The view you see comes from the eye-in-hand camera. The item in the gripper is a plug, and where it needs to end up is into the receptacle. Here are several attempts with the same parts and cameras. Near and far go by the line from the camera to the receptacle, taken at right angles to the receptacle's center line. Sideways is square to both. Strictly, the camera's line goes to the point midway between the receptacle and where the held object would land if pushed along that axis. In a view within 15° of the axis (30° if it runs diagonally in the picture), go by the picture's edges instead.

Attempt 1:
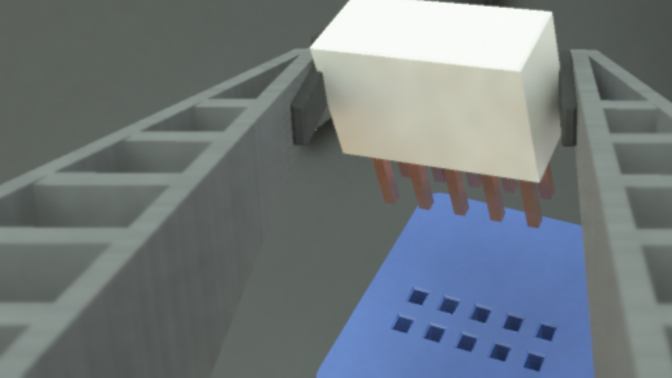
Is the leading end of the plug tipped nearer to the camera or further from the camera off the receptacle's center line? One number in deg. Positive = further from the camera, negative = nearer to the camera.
-2

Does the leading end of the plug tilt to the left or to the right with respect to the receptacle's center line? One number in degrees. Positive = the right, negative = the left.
4
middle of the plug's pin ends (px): (469, 197)

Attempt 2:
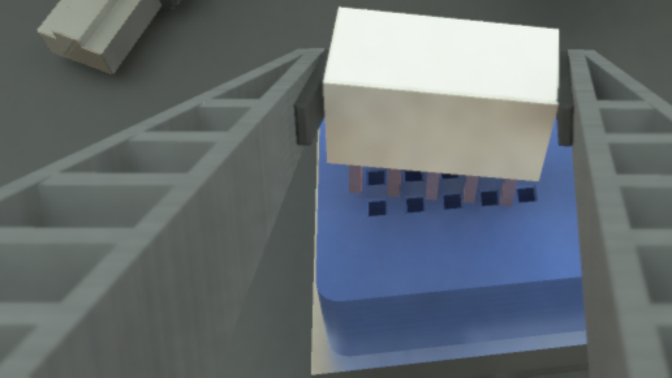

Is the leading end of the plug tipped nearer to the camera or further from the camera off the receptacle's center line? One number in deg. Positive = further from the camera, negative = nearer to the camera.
6

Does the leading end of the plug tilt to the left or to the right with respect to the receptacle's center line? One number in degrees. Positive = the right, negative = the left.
-4
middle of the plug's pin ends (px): (433, 178)

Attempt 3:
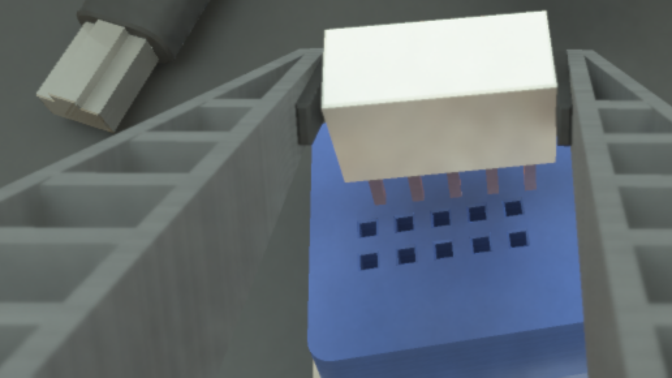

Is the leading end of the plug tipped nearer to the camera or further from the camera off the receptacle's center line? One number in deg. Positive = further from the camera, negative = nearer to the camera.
7

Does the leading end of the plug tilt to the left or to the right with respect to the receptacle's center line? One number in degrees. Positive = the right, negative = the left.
0
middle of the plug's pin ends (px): (454, 176)

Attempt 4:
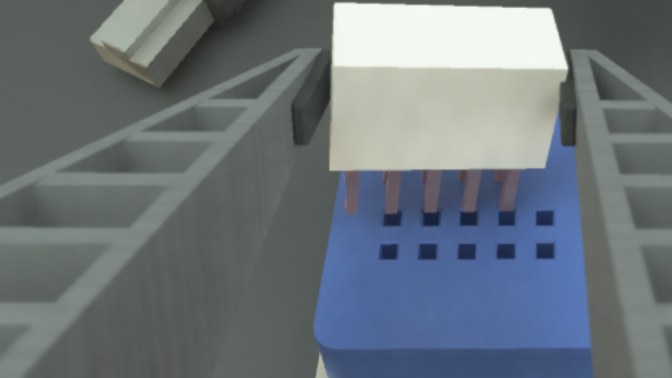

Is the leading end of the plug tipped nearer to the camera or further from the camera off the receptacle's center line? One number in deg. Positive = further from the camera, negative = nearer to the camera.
-4

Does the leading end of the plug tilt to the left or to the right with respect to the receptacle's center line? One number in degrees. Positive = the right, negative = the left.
-10
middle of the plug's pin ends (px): (428, 193)

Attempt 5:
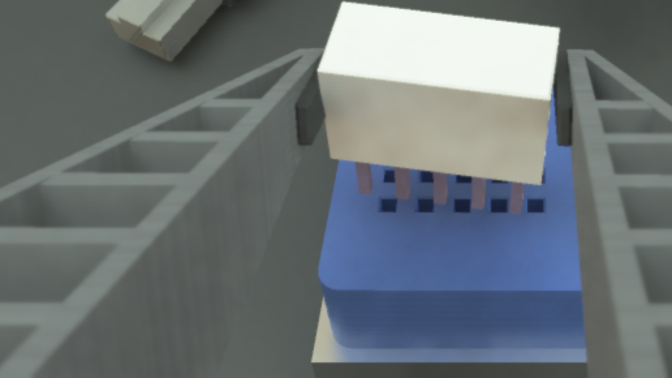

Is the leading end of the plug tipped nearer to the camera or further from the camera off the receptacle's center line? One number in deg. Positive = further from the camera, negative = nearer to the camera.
5

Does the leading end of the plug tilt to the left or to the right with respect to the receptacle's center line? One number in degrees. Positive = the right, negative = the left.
-2
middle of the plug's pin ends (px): (444, 183)

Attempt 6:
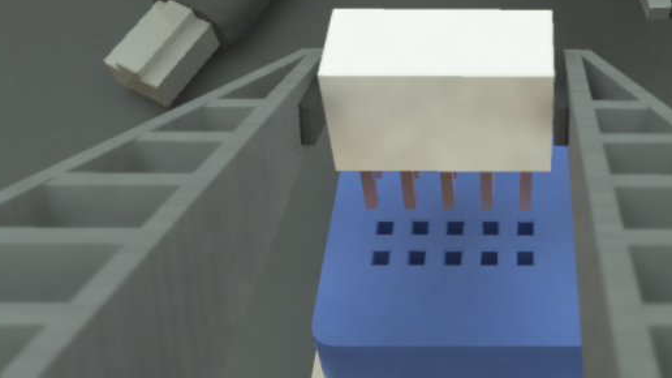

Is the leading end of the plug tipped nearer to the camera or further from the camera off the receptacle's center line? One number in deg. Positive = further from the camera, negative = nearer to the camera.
0

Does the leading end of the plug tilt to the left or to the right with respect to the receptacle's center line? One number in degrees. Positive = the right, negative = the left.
0
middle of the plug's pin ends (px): (450, 189)

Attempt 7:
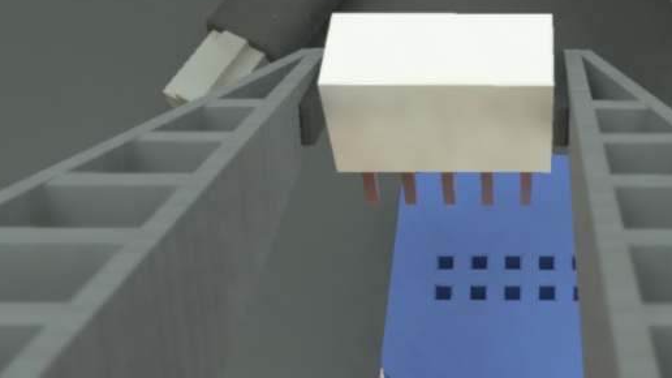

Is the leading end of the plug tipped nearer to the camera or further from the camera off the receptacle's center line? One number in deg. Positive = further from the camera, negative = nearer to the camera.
2

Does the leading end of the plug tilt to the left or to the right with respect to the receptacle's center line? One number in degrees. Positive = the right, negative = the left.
0
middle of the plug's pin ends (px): (451, 184)

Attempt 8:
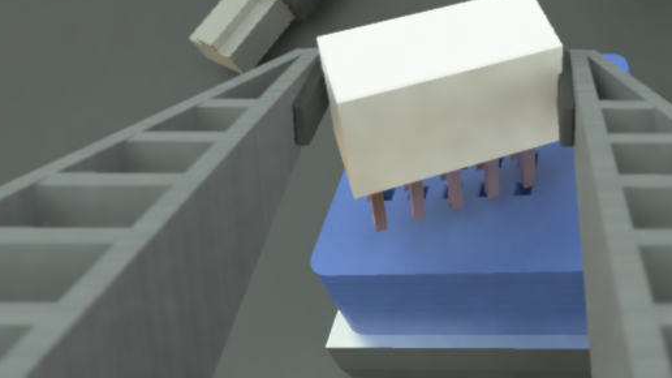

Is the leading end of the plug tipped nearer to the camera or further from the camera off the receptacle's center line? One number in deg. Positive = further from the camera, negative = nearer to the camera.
8

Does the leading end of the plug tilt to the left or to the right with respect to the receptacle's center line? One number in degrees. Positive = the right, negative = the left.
-13
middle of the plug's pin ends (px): (450, 189)
